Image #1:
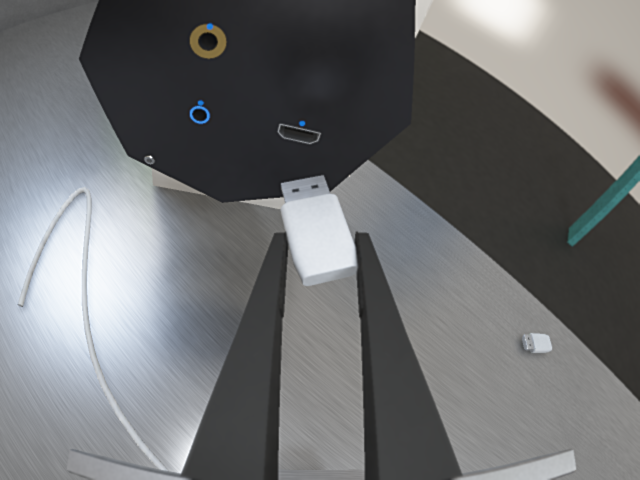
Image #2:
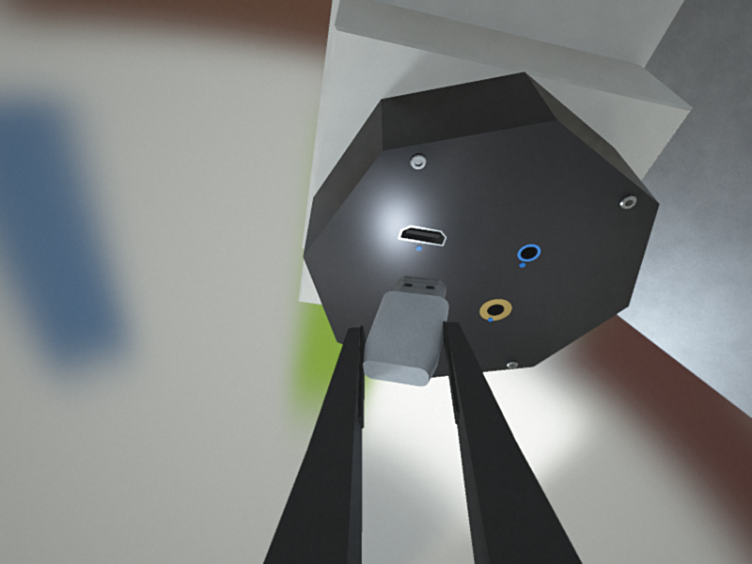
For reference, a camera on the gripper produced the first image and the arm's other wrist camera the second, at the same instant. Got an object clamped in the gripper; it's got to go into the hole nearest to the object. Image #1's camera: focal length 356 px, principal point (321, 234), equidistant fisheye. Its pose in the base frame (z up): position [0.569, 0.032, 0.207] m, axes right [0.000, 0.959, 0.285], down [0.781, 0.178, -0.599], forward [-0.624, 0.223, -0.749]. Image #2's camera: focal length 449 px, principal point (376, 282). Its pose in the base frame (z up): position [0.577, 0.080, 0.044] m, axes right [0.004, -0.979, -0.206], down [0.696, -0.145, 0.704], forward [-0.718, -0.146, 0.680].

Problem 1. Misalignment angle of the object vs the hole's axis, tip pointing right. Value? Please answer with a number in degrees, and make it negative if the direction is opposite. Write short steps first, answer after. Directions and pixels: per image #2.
Tip at (421, 283)
30 mm back along its center line: (399, 360)
If it were straight, that would be at (431, 370)
The difference has a component of 30.7 px left
At about 4.2 px/mm, that's 30.7 / 4.2 = 7.3 mm
Its back end leans asin(7.3 / 30) = 14° that way, so its tip points right
Answer: 14
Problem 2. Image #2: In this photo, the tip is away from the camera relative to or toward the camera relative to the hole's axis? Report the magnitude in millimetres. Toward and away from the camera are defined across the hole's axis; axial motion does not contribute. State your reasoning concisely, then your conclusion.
Image #2: tip at (421, 283), hole at (423, 235)
Image #1: tip at (302, 183), hole at (298, 134)
Let g be the gap along the axis, d the offset away from image #2's camera, and s the offset to the right in image #2
s ≈ -2.2 mm
In image #2 it looks 13.5 mm out along the axis: 0.62 g + 0.78 d + 0.01 s = 13.5
In image #1 it looks 15.6 mm out along the axis: 0.58 g - 0.8 d + 0.15 s = 15.6
Solving: g = 24.5 mm, d = -2.1 mm
Answer: 2.1 mm toward
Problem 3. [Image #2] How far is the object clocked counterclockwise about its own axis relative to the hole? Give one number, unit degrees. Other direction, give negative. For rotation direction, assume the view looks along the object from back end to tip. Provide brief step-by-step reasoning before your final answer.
Across its tip, its midline runs from (398, 280) to (446, 285)
Matched to the hole, that would run from (398, 275) to (445, 291)
So it's rolled about 17° counterclockwise
Answer: 17
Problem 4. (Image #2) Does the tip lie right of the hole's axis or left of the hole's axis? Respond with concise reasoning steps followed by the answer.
Tip at (421, 283), hole at (423, 235)
Gap along the axis ≈ 24.4 mm
Pushed straight in, it lands at (416, 231)
Its miss has a component of 6.6 px left
Scale that way ≈ 3.07 px/mm
Offset = 6.6 / 3.07 = 2.1 mm
Answer: left
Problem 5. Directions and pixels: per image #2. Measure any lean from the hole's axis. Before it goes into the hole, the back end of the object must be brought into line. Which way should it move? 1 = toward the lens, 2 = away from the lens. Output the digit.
2
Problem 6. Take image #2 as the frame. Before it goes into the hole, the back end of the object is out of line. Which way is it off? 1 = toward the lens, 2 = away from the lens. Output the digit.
1
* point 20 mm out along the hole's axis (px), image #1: (295, 169)
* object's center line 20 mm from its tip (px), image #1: (317, 233)
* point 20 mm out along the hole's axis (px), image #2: (428, 277)
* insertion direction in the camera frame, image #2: [0.00, -0.70, 0.72]
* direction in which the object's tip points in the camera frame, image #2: [0.26, -0.61, 0.75]
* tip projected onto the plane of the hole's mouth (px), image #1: (304, 138)
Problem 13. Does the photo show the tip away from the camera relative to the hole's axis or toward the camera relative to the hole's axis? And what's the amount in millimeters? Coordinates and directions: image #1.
1.8 mm away
